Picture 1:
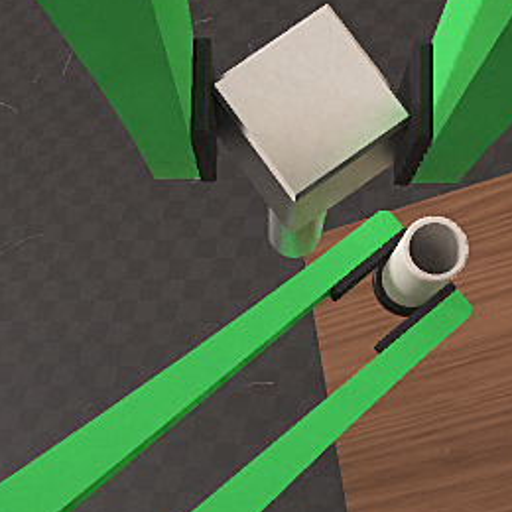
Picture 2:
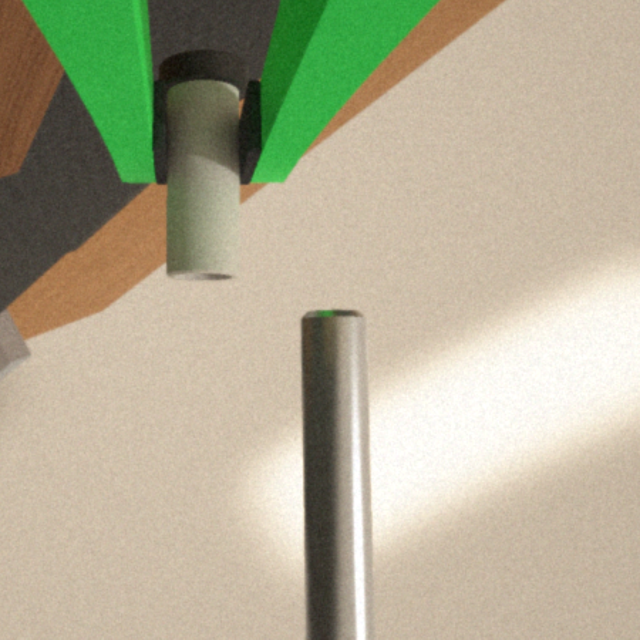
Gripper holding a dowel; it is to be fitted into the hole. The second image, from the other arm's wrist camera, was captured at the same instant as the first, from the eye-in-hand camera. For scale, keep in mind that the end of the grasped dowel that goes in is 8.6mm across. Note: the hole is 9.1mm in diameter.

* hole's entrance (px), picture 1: (435, 248)
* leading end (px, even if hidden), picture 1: (294, 233)
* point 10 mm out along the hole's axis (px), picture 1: (445, 236)
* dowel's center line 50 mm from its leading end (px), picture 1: (306, 139)
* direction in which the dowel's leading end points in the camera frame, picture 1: [0.00, 0.14, 0.99]
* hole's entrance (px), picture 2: (203, 277)
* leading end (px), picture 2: (333, 311)
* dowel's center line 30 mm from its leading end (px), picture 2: (338, 548)
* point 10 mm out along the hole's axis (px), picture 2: (202, 341)
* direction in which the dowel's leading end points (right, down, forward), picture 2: [0.01, -0.99, 0.12]
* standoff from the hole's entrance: 7 mm
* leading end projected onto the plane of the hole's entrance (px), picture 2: (332, 261)
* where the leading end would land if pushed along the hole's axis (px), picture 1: (293, 241)
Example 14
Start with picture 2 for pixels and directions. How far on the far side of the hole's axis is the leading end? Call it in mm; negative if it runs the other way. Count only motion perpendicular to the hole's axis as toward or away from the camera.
-16
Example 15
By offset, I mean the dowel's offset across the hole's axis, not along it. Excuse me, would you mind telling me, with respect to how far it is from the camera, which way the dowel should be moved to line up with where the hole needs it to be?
Farther from the camera
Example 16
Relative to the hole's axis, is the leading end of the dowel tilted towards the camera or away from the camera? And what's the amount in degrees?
0°
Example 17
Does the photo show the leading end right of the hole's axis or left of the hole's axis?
right
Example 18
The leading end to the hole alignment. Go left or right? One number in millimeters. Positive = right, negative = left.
-18
